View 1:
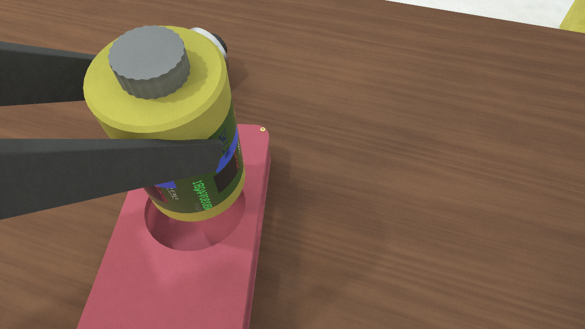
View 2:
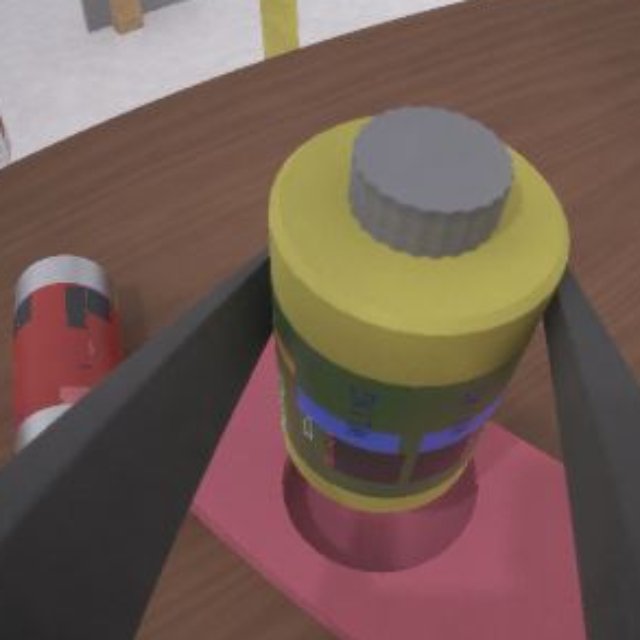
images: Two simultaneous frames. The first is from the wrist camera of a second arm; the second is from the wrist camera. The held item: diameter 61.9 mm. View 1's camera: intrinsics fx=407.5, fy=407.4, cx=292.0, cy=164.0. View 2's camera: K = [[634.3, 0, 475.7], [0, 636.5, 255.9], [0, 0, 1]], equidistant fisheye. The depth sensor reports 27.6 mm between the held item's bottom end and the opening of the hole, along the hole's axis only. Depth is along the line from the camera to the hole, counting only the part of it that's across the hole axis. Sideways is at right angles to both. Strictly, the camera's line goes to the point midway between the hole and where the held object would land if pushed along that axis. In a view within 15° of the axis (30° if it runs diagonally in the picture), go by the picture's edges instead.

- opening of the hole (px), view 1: (195, 205)
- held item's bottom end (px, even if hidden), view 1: (197, 177)
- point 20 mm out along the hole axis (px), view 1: (189, 188)
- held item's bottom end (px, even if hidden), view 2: (378, 423)
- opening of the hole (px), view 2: (379, 479)
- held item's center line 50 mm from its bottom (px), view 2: (396, 336)
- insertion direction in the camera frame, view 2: [-0.10, 0.71, 0.70]
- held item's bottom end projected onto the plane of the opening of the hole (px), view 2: (381, 461)
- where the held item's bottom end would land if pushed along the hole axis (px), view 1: (204, 200)
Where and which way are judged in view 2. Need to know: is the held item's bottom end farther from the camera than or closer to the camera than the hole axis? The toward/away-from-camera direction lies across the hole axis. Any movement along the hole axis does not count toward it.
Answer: farther
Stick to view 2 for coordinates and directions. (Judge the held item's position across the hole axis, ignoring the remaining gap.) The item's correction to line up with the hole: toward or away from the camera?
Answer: Toward
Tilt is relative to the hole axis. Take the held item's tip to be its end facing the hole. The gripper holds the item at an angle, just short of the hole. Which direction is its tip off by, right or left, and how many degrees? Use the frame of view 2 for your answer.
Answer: Left, 6 degrees
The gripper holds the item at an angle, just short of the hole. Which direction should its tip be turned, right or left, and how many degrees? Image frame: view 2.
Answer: Right, 6 degrees
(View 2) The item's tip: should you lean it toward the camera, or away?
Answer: toward
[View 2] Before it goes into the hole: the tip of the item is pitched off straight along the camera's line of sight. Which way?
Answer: Away from the lens
